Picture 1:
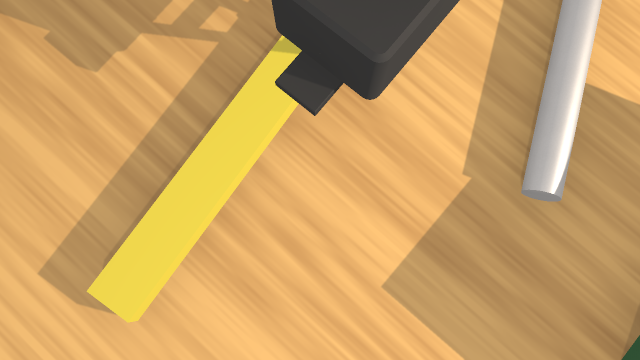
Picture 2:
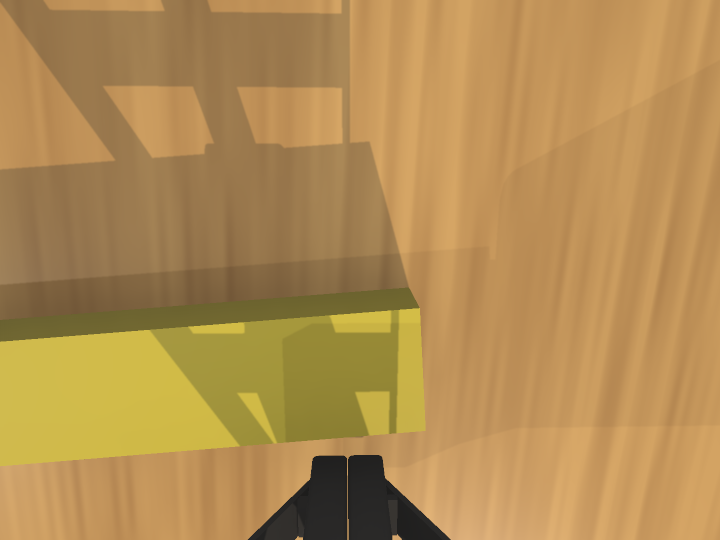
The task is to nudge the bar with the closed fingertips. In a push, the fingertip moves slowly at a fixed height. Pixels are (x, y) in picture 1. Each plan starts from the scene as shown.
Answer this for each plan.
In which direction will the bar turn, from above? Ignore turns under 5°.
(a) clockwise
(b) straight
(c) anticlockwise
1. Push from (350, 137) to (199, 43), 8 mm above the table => c
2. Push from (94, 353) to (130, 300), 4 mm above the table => b
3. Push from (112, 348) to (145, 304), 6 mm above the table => b
